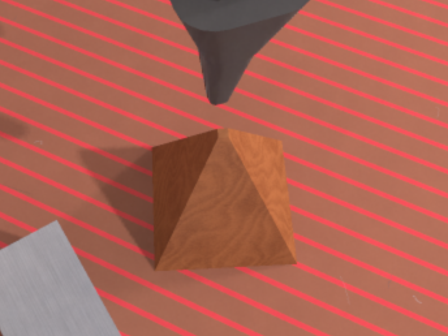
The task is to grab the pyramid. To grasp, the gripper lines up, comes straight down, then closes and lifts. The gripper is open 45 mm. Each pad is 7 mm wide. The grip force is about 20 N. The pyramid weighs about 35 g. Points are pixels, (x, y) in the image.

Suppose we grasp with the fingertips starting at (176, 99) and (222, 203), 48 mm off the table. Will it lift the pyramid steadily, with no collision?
No
